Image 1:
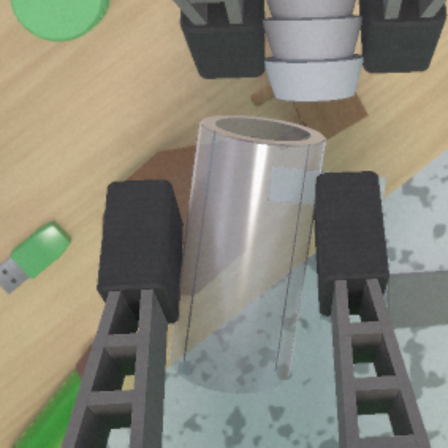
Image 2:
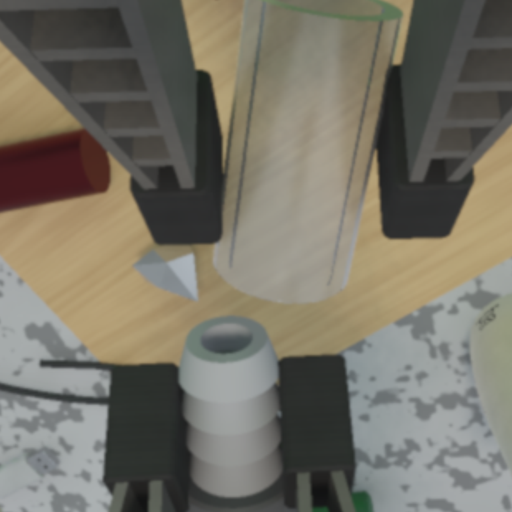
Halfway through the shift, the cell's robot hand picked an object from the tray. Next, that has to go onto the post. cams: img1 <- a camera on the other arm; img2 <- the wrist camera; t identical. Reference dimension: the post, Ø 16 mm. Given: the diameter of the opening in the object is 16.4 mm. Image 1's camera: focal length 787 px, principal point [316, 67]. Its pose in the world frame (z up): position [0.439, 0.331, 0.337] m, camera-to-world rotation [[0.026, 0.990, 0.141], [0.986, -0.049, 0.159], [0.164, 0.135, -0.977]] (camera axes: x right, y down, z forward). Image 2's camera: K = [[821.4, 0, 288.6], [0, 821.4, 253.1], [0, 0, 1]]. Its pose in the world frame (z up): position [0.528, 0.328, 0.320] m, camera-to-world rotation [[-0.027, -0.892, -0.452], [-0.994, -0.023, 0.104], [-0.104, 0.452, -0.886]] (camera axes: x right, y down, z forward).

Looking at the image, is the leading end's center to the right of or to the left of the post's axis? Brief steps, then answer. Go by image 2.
Leading end at [280, 267], post at [226, 338]
Gap along the axis ≈ 6.8 mm
Pushed straight on, it lands at [282, 304]
Its miss has a component of 57.6 px right
Scale that way ≈ 6.37 px/mm
Offset = 57.6 / 6.37 = 9.0 mm
=> Right
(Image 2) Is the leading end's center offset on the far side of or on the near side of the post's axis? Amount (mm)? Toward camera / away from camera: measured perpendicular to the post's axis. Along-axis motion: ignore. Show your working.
Image 2: leading end at [280, 267], post at [226, 338]
Image 1: leading end at [263, 129], post at [314, 95]
Let g be the gap along the axis, d the offset away from image 2's camera, and s the offset to the right in image 2
s ≈ 9.0 mm
In image 2 it looks 10.3 mm out along the axis: 0.82 g + 0.57 d - 0.02 s = 10.3
In image 1 it looks 5.5 mm out along the axis: 0.99 g - 0.14 d = 5.5
Solving: g = 6.8 mm, d = 8.6 mm
=> Far side, 8.6 mm
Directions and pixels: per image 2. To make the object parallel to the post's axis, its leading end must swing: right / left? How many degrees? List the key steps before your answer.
Leading end at [280, 267]
30 mm back along its center line: [311, 83]
If it were straight, that would be at [273, 82]
The difference has a component of 37.9 px right
At about 7.09 px/mm, that's 37.9 / 7.09 = 5.3 mm
Its back end leans asin(5.3 / 30) = 10° that way, so its leading end points left
=> Right, 10 deg
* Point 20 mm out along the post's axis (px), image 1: [318, 218]
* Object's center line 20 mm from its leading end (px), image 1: [247, 242]
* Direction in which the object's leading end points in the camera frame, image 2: [-0.15, 0.87, 0.46]
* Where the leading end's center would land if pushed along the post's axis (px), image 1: [261, 89]
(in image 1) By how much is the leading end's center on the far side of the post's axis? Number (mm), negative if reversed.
+9.1
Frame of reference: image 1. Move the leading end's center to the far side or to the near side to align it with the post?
Near side
